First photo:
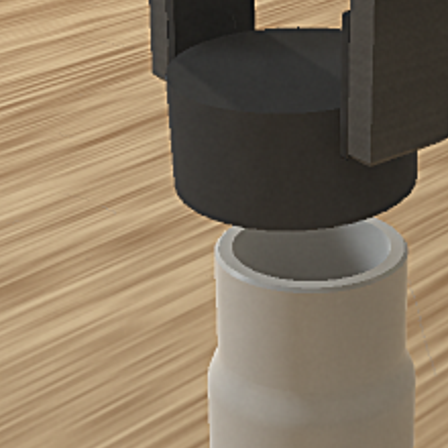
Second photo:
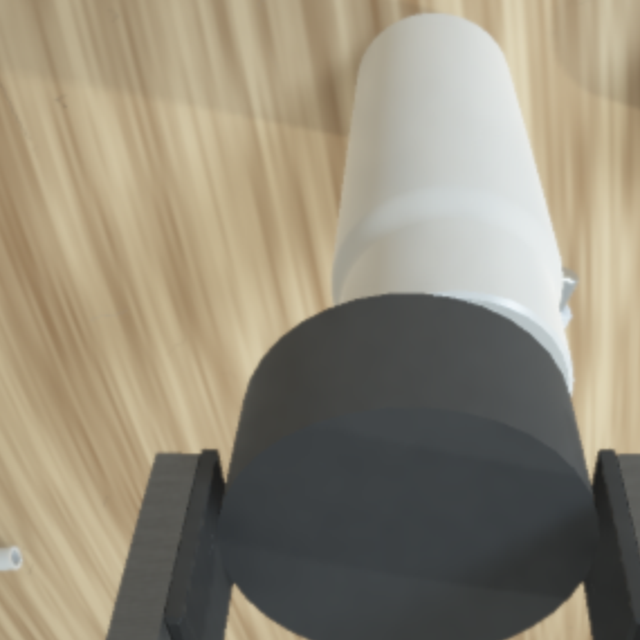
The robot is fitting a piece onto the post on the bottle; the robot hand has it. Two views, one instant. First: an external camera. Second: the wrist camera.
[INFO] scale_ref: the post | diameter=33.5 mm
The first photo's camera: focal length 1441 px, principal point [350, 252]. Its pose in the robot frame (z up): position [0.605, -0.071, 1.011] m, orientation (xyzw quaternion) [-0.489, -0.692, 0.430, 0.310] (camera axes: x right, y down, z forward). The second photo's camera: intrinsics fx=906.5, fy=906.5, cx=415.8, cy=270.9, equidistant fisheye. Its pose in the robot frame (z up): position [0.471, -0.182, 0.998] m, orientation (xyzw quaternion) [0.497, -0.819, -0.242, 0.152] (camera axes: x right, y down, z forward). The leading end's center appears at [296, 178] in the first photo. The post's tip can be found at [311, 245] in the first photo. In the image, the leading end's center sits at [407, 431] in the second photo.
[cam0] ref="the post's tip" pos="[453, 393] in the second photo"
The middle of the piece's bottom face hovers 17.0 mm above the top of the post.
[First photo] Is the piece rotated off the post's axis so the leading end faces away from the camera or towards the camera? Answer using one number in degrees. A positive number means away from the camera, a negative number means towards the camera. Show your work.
If it were straight, the piece would be seen about 67° from end-on
It's seen about 66° from end-on
Its tail end leans 67 - 66 = 1° towards the camera, so its leading end points away from the camera
=> 1

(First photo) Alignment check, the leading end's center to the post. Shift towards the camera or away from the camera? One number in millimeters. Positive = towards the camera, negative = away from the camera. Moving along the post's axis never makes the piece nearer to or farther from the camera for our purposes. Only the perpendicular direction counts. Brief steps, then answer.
The first photo: leading end at [296, 178], post at [311, 245]
The second photo: leading end at [407, 431], post at [453, 393]
Let g be the gap along the axis, d the offset away from the first photo's camera, and s the offset to the right in the first photo
s ≈ -2.5 mm
In the first photo it looks 10.7 mm out along the axis: 0.9 g + 0.43 d = 10.7
In the second photo it looks -5.7 mm across the axis (right is positive): 0.7 d - 0.72 s = -5.7
Solving: g = 17.0 mm, d = -10.7 mm
=> -10.7

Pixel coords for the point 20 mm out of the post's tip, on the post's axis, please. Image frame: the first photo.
[311, 136]

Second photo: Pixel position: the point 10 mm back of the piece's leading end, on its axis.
[407, 491]

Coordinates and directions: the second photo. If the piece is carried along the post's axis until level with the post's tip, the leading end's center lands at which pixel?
[407, 342]

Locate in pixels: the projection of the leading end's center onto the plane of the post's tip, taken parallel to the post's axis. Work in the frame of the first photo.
[296, 273]

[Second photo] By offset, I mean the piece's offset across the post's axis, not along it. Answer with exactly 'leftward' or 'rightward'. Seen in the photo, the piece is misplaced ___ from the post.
leftward

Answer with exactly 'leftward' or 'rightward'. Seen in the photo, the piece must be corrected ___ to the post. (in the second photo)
rightward
